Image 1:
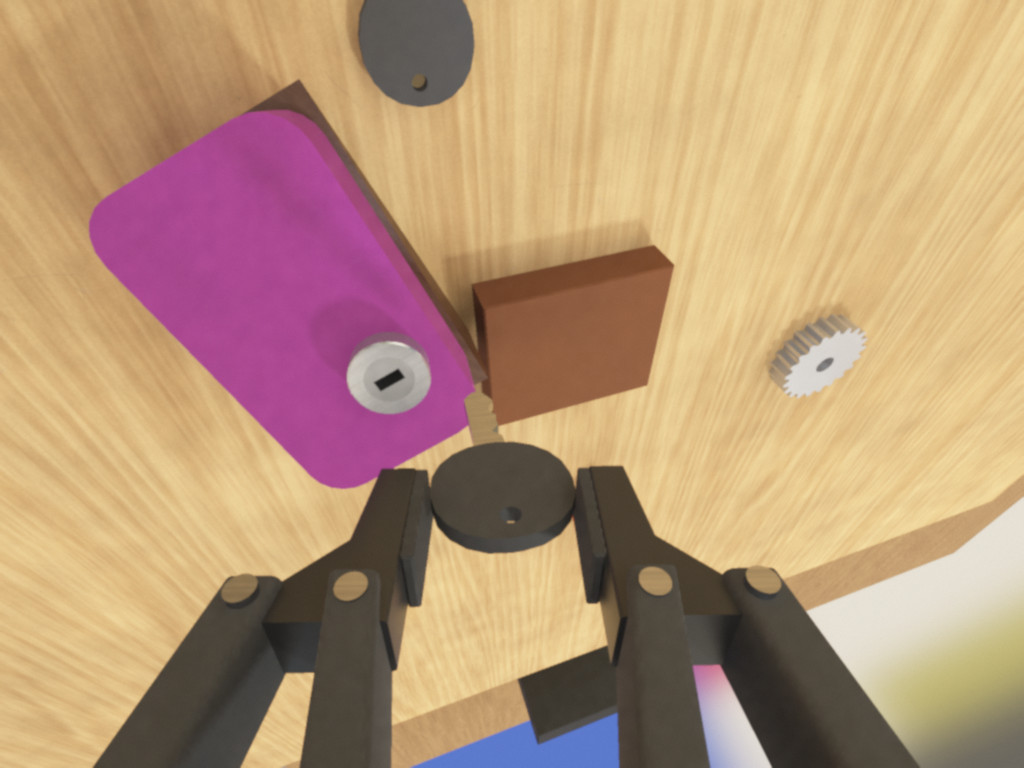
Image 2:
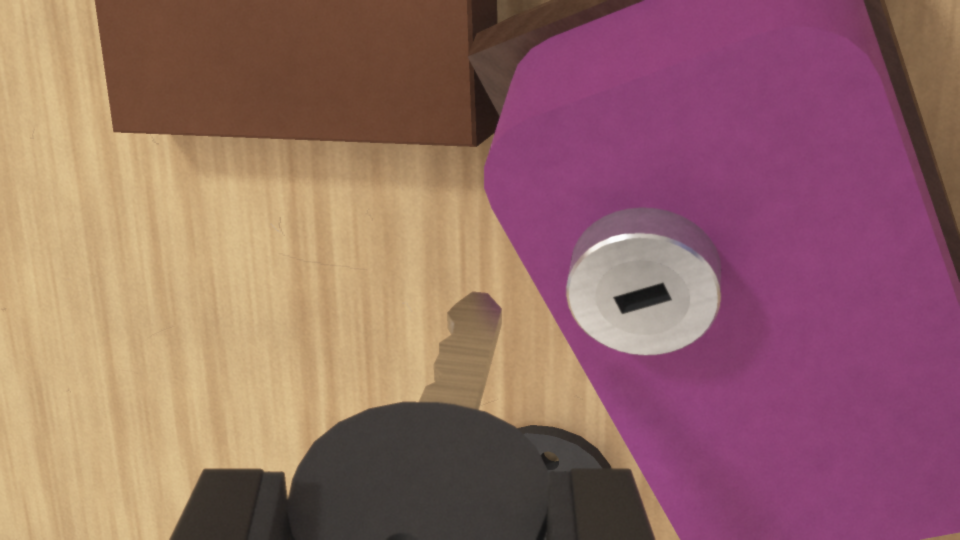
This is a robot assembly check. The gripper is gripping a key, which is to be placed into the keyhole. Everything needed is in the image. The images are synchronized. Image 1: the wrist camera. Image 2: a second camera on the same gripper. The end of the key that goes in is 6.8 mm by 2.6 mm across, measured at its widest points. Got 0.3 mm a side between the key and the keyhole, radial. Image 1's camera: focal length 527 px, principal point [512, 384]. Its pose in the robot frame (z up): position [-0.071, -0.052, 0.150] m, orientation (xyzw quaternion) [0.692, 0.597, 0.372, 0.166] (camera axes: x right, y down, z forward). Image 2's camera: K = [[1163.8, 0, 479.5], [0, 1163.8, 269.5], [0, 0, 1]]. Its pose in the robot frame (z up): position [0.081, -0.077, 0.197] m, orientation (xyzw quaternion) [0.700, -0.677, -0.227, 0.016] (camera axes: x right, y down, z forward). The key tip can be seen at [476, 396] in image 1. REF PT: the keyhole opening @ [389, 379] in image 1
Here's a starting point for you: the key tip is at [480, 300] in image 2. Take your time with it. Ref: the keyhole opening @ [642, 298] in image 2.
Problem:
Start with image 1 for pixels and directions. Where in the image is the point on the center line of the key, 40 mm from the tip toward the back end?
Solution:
[506, 504]
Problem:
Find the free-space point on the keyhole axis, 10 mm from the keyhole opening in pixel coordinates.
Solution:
[388, 399]
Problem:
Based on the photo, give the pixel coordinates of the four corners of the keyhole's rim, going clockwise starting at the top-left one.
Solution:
[373, 382], [398, 368], [405, 377], [380, 391]
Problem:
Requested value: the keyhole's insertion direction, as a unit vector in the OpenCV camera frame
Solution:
[-0.19, -0.47, 0.86]
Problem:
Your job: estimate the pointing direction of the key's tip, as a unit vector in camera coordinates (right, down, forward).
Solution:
[-0.20, -0.49, 0.85]
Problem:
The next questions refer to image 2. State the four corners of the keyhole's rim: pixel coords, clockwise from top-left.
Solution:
[612, 296], [663, 282], [672, 299], [621, 314]
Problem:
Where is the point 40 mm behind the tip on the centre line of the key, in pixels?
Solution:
[411, 527]
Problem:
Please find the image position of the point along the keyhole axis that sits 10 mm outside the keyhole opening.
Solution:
[638, 345]
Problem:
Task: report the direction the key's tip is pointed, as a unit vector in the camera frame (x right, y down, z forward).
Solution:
[0.18, -0.57, 0.80]
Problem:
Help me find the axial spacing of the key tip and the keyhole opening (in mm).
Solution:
7.6 mm
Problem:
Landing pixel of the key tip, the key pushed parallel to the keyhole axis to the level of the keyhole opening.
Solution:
[489, 266]
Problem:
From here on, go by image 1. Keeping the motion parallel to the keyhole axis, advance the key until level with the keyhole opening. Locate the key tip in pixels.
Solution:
[472, 382]
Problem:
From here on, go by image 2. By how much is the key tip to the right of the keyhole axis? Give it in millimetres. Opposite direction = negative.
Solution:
-21.3
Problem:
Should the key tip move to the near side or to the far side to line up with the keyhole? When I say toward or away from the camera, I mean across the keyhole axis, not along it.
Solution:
Far side
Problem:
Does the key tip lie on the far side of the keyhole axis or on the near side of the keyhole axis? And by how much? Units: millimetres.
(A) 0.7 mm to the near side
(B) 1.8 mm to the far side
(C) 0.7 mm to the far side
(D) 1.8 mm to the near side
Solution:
A
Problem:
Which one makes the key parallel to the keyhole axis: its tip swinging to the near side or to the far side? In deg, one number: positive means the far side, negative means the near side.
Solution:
-1
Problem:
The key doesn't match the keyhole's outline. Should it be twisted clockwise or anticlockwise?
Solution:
anticlockwise
